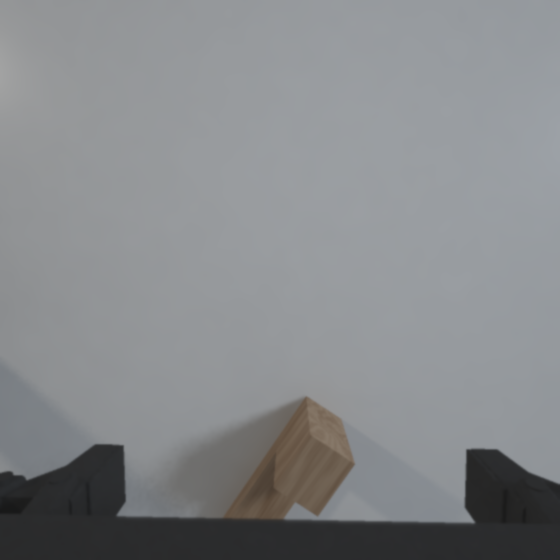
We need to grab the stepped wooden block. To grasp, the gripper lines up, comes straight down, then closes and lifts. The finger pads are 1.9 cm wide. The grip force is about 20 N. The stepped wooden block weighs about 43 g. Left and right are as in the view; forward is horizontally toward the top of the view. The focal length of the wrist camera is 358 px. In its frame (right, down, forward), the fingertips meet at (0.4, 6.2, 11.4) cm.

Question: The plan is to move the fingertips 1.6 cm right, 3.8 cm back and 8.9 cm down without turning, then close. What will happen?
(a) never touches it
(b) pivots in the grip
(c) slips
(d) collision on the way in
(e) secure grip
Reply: e

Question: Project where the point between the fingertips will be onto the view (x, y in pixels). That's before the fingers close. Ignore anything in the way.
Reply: (319, 445)

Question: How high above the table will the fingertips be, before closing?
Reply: 2.2 cm

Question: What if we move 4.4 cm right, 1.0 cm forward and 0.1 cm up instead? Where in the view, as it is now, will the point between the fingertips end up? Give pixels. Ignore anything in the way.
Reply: (433, 450)

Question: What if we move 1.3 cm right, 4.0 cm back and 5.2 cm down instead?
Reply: (320, 490)

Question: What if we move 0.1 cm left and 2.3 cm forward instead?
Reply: (288, 404)

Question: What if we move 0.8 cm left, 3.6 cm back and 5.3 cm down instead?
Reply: (274, 479)

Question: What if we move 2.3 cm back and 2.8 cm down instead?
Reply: (292, 488)

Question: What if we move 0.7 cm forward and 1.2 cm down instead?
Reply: (292, 435)

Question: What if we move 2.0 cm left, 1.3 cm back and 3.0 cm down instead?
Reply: (244, 460)

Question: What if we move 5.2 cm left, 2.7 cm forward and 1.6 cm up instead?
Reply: (103, 411)
